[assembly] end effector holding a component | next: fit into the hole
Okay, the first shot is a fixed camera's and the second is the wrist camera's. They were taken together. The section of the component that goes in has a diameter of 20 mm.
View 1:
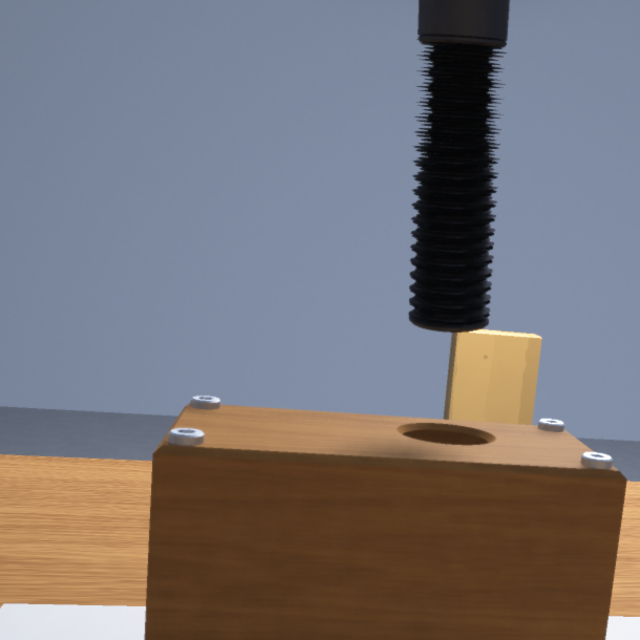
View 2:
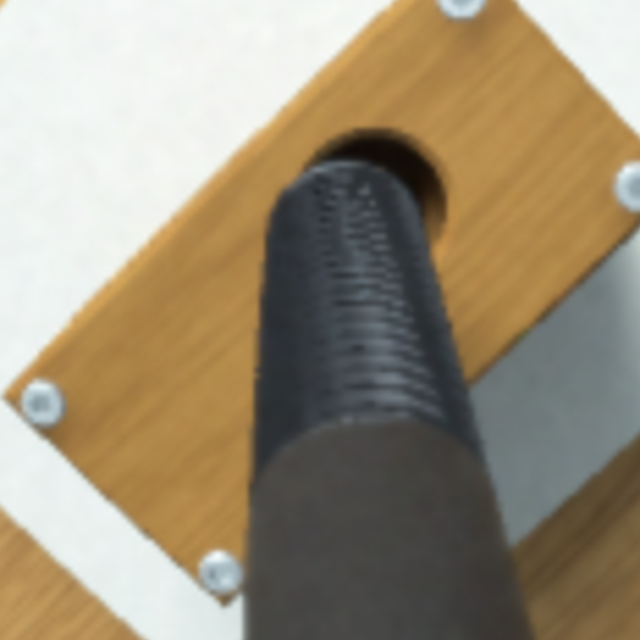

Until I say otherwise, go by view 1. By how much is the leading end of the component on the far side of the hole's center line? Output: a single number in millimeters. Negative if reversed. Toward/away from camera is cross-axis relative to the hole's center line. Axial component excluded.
3.3
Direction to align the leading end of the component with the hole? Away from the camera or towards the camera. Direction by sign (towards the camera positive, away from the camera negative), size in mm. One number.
3.3
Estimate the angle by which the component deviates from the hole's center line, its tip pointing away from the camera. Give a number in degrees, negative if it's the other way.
10
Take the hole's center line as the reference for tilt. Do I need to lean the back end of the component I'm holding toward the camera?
No.
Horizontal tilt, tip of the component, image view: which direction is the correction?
Left
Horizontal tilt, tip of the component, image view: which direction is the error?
Right
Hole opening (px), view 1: [446, 433]
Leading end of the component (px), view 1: [448, 322]
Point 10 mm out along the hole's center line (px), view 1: [450, 392]
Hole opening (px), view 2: [374, 210]
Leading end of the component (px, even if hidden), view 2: [345, 234]
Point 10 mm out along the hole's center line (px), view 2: [374, 223]
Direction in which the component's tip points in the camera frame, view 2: [-0.14, -0.28, 0.95]
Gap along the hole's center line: 26.4 mm
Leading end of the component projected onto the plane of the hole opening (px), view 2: [350, 199]
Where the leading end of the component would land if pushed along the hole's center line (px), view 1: [438, 429]
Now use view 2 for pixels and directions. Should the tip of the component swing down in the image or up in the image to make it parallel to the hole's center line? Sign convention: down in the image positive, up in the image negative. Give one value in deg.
10
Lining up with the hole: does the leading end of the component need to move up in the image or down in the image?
Down
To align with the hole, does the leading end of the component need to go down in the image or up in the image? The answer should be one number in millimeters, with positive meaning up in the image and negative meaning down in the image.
-1.7
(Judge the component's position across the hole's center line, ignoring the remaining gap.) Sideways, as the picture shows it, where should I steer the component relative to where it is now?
Further right
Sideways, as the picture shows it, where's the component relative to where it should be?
Too far left
